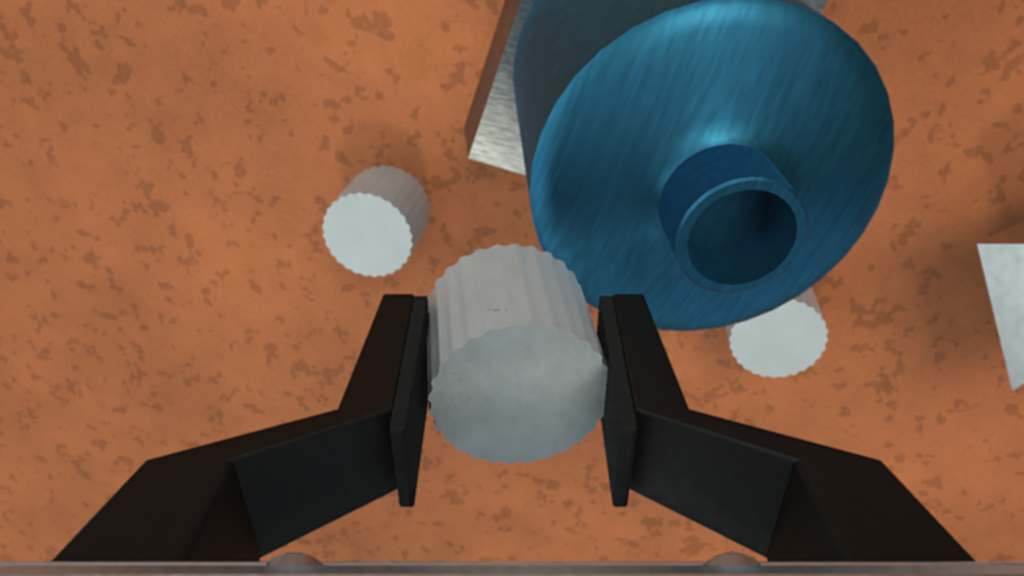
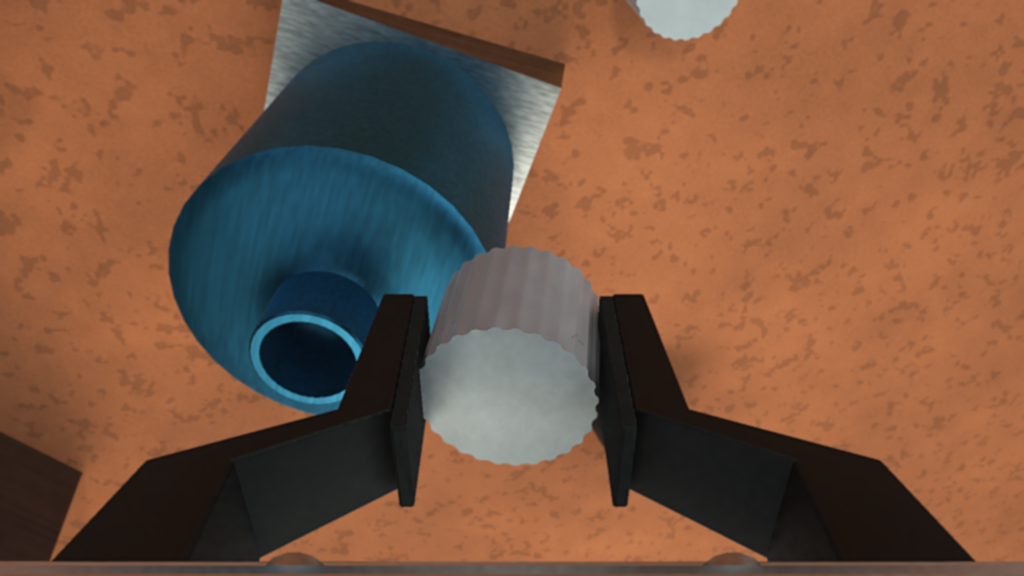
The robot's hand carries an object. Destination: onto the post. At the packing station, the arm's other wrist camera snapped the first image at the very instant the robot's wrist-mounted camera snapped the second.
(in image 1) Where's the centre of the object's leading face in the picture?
(505, 312)
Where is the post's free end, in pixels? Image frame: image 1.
(742, 239)
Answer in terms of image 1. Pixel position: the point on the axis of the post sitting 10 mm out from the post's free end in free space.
(764, 275)
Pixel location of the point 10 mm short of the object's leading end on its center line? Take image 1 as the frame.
(512, 353)
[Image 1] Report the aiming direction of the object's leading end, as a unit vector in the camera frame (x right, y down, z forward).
[-0.11, -0.55, 0.83]
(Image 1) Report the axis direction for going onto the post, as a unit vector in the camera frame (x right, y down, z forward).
[-0.05, -0.55, 0.83]
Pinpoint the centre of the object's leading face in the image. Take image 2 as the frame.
(521, 313)
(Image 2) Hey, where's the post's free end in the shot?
(308, 360)
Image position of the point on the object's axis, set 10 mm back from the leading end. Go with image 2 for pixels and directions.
(514, 355)
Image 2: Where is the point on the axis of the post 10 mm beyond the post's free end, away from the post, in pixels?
(290, 402)
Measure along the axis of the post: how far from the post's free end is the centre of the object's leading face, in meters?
0.0009 m
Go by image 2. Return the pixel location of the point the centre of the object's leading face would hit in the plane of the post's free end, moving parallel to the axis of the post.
(521, 310)
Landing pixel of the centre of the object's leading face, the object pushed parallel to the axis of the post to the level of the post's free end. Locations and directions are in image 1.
(505, 309)
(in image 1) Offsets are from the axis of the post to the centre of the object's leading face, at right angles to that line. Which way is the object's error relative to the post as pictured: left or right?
Left
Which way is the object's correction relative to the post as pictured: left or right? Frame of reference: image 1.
Right
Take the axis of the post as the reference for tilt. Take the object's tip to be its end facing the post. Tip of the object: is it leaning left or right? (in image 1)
Left.
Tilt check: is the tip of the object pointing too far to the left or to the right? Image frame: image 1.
left
